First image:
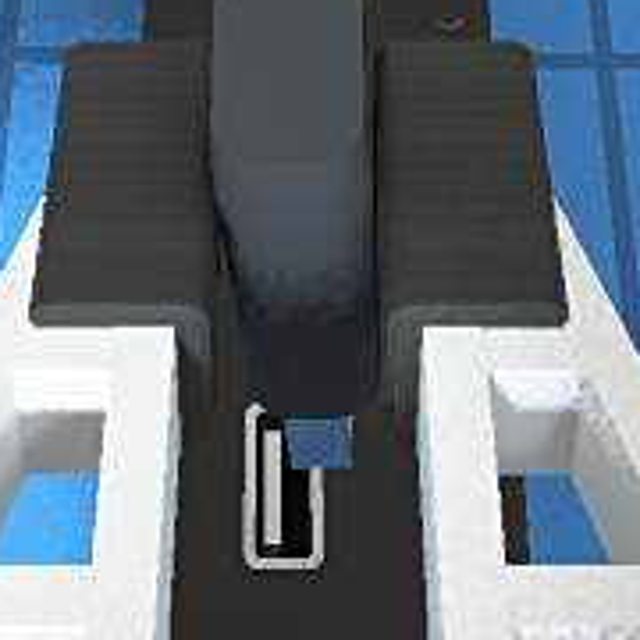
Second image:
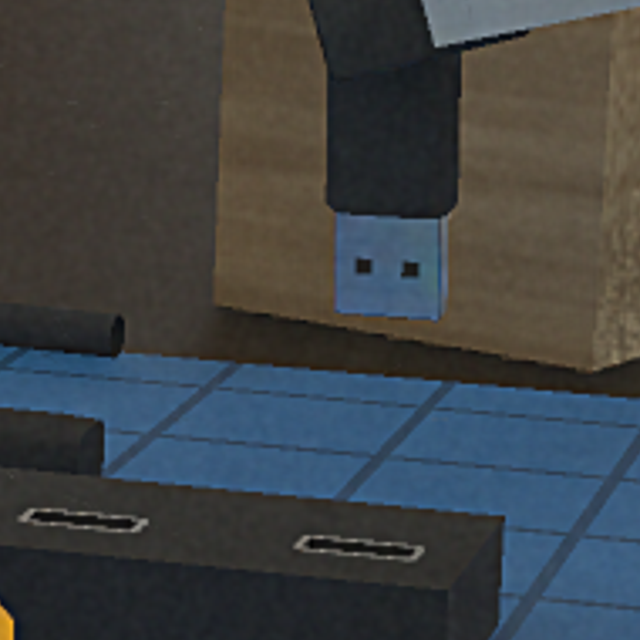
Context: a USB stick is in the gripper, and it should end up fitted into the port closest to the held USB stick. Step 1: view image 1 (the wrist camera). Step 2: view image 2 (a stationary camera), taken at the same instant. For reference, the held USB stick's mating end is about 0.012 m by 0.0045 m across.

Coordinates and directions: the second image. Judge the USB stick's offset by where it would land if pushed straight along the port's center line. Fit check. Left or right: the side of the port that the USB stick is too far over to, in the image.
Right
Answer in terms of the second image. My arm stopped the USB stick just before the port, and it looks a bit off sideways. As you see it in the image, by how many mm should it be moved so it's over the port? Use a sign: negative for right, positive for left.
+2 mm
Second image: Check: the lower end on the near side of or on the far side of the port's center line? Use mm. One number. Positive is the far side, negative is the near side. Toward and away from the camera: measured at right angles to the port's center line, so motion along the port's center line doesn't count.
2
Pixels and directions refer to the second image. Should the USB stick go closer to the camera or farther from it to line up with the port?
Closer
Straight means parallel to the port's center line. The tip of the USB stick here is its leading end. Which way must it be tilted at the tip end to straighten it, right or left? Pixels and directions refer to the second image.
left
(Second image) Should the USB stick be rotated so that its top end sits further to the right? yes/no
yes
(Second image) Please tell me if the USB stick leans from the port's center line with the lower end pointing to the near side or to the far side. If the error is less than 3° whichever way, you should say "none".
far side
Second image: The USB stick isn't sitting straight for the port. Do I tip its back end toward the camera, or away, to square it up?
Away
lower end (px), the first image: (321, 389)
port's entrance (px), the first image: (283, 484)
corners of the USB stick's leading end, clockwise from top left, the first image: (291, 313), (350, 312), (352, 468), (290, 469)
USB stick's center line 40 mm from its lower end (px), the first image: (294, 127)
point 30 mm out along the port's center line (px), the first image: (292, 347)
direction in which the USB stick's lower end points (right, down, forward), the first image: [0.05, 0.62, 0.78]
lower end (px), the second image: (390, 312)
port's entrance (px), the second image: (359, 548)
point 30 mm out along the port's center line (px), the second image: (371, 284)
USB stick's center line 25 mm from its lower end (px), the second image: (394, 92)
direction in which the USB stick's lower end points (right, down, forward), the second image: [0.00, 0.97, 0.26]
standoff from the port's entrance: 27 mm
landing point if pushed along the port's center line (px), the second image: (379, 545)
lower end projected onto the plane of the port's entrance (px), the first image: (309, 505)
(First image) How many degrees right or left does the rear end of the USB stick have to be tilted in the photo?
4° right.
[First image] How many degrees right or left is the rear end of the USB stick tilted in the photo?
4° left.
